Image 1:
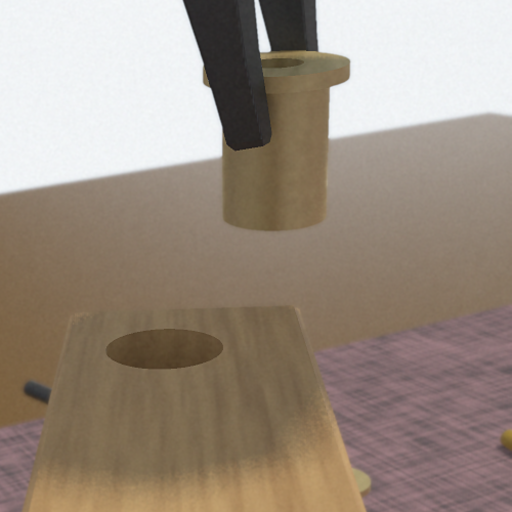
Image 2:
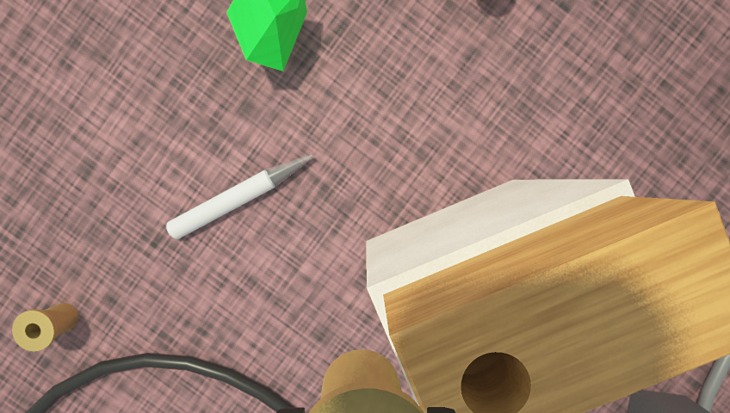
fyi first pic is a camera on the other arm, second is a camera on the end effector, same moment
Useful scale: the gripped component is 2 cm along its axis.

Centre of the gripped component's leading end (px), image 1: (273, 215)
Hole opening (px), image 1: (164, 348)
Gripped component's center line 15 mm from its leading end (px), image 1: (275, 101)
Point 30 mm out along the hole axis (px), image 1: (155, 91)
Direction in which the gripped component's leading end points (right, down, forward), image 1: [0.07, 0.92, 0.39]
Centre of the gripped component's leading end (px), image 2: (361, 387)
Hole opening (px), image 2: (495, 386)
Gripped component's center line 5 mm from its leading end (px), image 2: (362, 401)
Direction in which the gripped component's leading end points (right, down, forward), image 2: [-0.04, -0.04, 1.00]
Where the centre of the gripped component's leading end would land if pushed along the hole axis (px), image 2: (361, 363)
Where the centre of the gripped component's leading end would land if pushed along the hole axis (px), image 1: (273, 287)
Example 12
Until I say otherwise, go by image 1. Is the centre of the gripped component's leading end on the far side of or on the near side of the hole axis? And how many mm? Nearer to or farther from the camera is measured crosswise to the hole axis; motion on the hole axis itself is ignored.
Far side, 23.3 mm
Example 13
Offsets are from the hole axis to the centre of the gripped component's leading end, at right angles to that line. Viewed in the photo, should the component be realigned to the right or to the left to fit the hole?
Left
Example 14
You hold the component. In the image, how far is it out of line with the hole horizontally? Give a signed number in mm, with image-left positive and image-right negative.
-13.7 mm
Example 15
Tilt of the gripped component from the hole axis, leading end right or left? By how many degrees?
Left, 0.5°
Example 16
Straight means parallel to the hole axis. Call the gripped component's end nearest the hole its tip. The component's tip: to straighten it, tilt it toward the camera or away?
Toward, by 2.9°.
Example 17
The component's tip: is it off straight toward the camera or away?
Away, by 2.9°.
